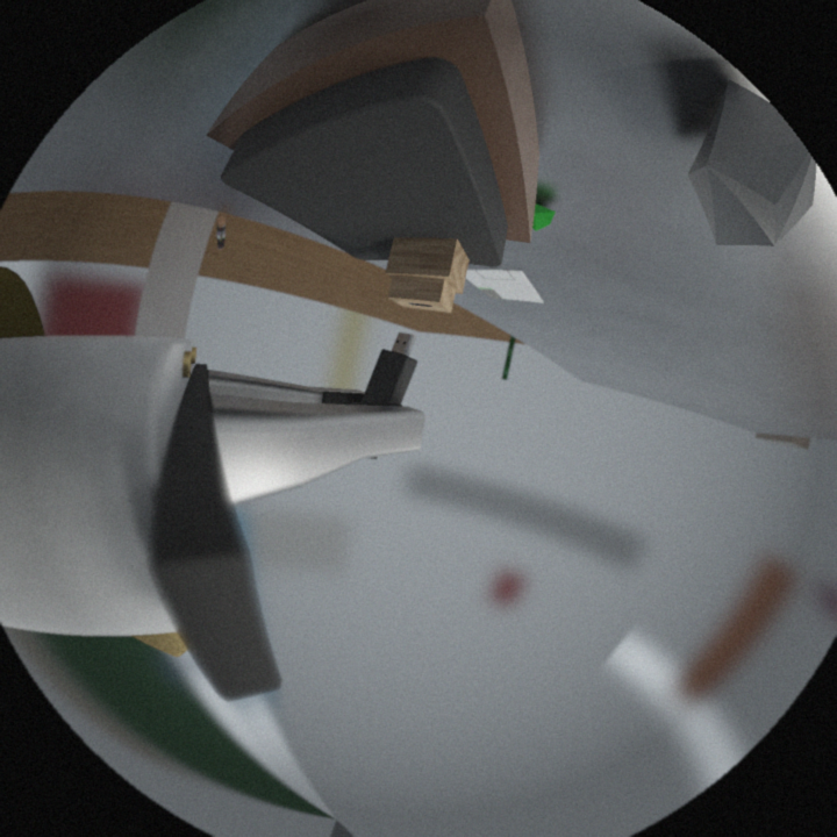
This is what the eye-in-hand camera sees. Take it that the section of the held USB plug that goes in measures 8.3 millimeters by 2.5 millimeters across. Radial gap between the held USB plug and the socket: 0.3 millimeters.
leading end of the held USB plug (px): (407, 334)
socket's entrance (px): (420, 304)
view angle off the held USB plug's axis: 82°
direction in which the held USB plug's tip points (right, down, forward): [0.37, -0.92, -0.10]
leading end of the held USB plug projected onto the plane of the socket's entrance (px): (415, 300)
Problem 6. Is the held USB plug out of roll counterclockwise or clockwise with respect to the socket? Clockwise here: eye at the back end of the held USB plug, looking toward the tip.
counterclockwise
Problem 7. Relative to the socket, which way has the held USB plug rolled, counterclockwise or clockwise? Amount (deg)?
counterclockwise, 25°
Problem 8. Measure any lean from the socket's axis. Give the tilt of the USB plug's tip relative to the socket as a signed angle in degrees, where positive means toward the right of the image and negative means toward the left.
+10°
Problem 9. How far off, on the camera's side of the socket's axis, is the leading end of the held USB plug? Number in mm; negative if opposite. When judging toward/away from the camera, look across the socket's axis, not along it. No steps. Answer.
4.6
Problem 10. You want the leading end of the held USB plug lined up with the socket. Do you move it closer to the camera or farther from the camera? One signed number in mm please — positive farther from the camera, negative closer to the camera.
4.6
